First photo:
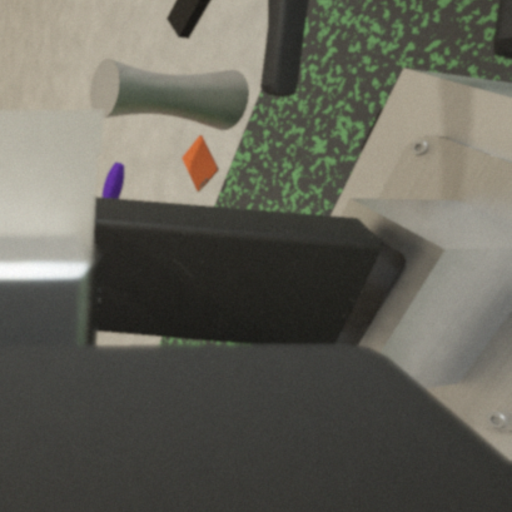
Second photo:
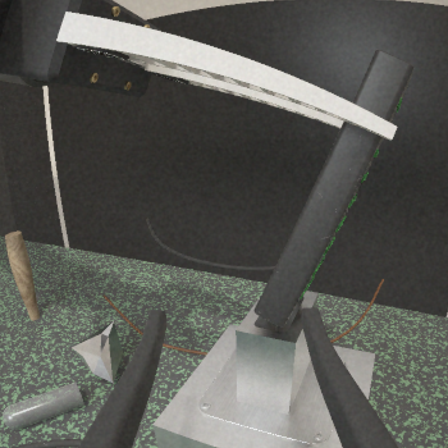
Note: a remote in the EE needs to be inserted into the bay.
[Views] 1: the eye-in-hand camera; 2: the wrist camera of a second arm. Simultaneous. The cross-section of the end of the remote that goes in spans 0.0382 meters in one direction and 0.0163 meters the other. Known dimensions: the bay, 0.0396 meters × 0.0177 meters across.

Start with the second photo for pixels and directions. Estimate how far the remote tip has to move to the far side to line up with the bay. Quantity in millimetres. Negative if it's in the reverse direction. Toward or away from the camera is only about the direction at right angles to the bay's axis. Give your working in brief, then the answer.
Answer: The second photo: tip at [278, 305], bay at [280, 310]
The first photo: tip at [343, 286], bay at [350, 299]
Let g be the gap along the axis, d the offset away from the second photo's camera, and s the offset to the right in the second photo
s ≈ -1.3 mm
In the second photo it looks 2.3 mm out along the axis: 0.86 g + 0.52 d = 2.3
In the first photo it looks -4.0 mm across the axis (down is positive): 0.92 d - 0.4 s = -4.0
Solving: g = 5.6 mm, d = -4.9 mm
Answer: 4.9
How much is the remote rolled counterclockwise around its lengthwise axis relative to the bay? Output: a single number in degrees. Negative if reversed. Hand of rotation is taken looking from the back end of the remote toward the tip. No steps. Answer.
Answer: -1
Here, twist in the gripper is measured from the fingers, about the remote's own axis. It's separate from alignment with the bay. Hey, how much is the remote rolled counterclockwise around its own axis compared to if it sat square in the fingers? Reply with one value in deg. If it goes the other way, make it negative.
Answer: -10
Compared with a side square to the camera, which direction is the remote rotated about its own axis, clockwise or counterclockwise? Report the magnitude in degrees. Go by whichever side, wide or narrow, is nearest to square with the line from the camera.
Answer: 4° clockwise
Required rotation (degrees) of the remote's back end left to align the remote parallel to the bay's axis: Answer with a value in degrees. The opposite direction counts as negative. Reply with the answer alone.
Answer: 22
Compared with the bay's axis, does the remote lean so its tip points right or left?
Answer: Left
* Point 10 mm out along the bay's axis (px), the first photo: [325, 301]
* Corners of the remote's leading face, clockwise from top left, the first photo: [356, 217], [384, 244], [331, 352], [310, 320]
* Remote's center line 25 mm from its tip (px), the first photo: [257, 279]
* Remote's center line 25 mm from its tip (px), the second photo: [299, 265]
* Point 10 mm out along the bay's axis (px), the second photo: [281, 293]
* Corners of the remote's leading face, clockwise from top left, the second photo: [276, 286], [299, 299], [281, 328], [253, 312]
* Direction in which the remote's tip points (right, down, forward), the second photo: [-0.35, 0.80, 0.49]
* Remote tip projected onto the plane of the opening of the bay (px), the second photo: [278, 314]
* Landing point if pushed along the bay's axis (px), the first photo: [357, 285]
